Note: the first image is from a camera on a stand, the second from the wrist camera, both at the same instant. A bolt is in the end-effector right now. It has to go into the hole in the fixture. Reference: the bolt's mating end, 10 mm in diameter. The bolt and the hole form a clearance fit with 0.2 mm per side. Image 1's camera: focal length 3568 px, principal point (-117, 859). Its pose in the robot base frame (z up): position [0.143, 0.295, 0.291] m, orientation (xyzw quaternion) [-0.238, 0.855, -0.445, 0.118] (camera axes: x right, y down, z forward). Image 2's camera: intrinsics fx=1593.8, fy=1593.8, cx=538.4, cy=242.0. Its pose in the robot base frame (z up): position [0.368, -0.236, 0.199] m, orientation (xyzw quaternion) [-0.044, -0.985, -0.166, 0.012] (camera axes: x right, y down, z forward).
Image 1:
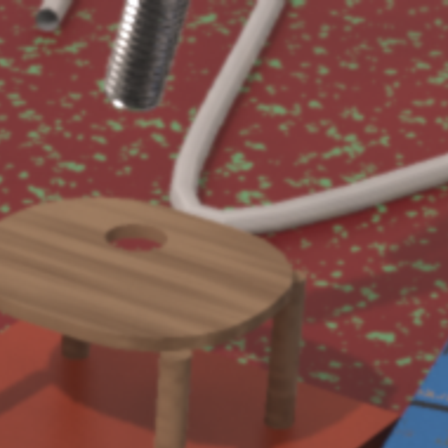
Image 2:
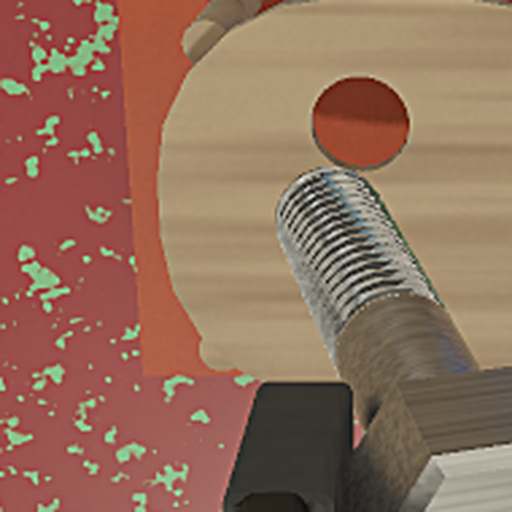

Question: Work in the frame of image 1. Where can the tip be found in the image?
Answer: (132, 93)
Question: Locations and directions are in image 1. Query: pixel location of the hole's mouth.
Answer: (136, 237)
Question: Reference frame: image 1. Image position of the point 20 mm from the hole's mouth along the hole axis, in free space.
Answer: (142, 124)
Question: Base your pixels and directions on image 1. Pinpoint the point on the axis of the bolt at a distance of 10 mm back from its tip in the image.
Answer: (145, 44)
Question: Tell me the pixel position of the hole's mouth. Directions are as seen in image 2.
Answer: (360, 124)
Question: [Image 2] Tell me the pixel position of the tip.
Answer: (327, 214)
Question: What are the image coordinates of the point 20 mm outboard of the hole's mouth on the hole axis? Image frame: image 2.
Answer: (345, 179)
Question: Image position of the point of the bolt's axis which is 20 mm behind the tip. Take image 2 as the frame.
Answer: (380, 317)
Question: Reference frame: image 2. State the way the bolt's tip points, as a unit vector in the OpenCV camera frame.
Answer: [-0.33, -0.43, 0.84]
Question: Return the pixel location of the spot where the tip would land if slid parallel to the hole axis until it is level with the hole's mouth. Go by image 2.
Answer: (348, 139)
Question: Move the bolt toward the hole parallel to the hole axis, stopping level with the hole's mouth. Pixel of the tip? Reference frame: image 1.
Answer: (124, 239)
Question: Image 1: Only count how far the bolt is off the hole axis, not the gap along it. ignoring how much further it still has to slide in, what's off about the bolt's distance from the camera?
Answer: it's too close
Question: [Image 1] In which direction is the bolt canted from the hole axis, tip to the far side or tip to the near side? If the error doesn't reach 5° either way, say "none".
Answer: Far side
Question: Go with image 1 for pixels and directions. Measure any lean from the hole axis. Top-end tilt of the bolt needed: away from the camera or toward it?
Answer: The top end needs tilting 16° away from the camera.
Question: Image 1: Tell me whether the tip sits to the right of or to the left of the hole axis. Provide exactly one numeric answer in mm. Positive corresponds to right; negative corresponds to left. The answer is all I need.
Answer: -2.0
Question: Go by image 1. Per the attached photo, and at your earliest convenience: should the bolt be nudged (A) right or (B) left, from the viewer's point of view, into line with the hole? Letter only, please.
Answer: A
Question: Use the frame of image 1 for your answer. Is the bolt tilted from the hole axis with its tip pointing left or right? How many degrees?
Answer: 10° left
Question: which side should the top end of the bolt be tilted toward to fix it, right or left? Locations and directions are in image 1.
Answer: left
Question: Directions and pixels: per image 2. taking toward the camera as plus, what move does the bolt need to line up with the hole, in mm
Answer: +1.9 mm
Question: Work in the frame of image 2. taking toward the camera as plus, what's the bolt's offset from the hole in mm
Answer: -1.9 mm
